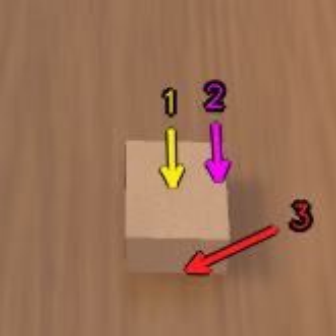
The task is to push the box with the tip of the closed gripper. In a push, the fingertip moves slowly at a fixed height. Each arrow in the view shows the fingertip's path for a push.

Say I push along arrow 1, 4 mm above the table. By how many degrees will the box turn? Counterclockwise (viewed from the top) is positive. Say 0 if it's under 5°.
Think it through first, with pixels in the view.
The push goes from [171, 131] to [172, 184].
In the view, it goes mostly down.
The center of mass is at [174, 206]. Projected to the push's height, it's at [174, 217].
The push's line passes through the center of mass.
Pushing down, through the center of mass, slides it with almost no turn.
Answer: 0
